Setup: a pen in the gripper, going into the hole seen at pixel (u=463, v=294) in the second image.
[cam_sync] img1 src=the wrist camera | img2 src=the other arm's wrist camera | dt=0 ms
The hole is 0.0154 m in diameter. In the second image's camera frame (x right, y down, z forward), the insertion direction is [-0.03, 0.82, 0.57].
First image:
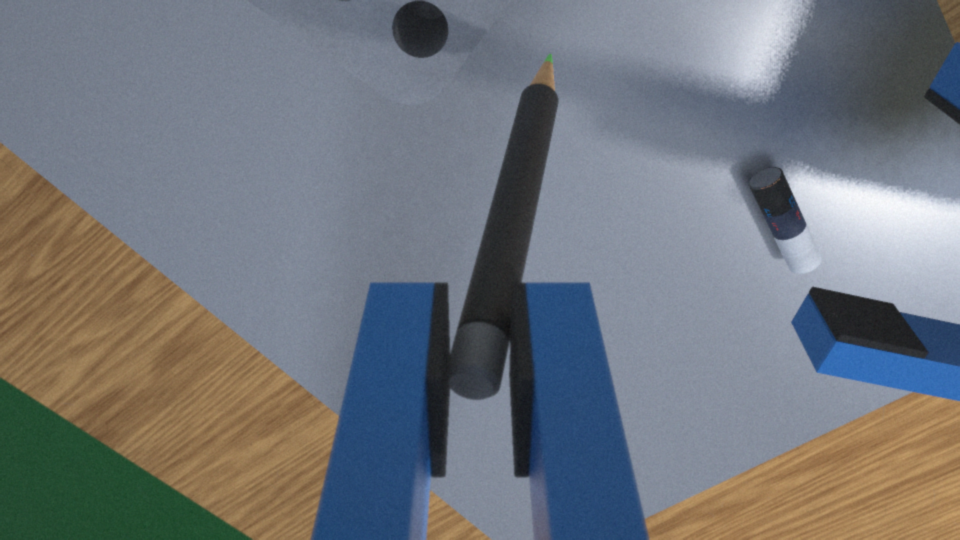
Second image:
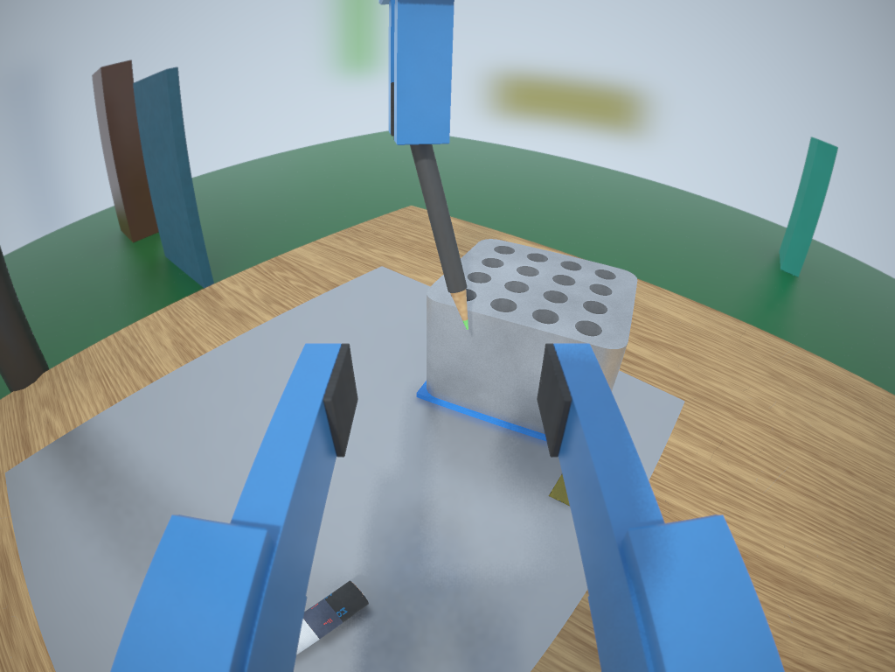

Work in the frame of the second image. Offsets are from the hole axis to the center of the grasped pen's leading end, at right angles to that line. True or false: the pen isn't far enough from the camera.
True
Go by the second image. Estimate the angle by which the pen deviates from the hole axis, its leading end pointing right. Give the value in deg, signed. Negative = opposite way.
16
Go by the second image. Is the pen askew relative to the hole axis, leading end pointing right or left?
right
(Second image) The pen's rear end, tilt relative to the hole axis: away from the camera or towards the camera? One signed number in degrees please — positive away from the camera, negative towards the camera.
7
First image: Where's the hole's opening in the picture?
(420, 29)
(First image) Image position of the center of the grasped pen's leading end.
(550, 55)
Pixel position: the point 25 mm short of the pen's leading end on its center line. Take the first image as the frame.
(538, 104)
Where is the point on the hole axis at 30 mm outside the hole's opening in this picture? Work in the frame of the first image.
(411, 62)
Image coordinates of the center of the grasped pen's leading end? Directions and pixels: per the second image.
(467, 329)
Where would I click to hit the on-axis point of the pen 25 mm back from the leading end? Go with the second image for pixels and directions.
(456, 285)
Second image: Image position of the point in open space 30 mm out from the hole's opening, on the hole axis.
(466, 248)
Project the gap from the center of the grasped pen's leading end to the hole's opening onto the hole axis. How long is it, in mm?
0.3 mm
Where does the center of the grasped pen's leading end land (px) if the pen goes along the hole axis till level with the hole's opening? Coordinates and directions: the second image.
(467, 329)
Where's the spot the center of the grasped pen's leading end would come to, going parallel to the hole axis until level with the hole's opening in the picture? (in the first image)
(550, 55)
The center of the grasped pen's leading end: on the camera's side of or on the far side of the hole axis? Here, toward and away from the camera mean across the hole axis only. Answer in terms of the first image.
far side
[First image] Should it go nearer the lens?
Yes
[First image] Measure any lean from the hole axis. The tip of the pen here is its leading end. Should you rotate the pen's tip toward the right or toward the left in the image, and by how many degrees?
Toward the left, 11°
